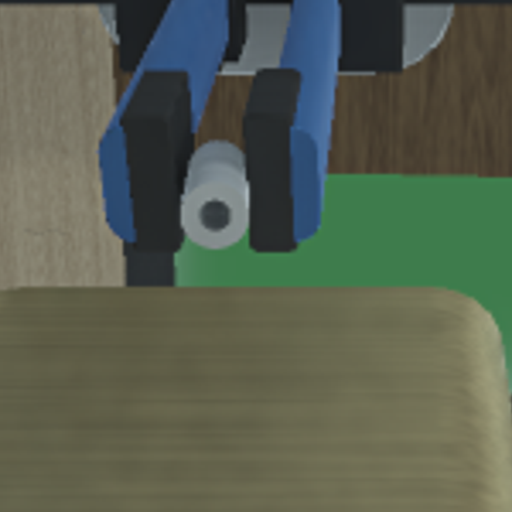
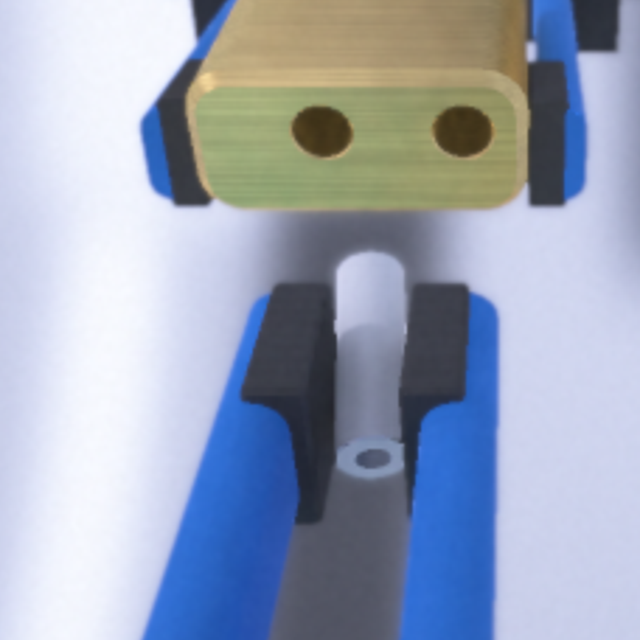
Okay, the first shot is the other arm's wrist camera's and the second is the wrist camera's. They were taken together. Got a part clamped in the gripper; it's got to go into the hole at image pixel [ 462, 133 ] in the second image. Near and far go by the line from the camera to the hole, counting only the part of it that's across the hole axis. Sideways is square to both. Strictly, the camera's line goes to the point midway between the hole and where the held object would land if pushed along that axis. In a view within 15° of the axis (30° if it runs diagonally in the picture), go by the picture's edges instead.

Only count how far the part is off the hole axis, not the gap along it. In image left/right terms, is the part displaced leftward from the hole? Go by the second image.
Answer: Yes
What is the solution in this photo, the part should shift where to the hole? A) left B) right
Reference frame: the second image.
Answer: B
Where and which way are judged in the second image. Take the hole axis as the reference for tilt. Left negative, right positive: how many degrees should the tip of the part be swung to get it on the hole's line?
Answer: 8.0°
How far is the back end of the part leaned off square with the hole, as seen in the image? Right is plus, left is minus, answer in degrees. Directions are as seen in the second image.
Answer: 8.0°
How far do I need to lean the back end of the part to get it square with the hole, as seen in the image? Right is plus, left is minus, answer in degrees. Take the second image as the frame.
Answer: -8.0°
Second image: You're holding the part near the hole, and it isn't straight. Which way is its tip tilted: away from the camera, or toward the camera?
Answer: toward
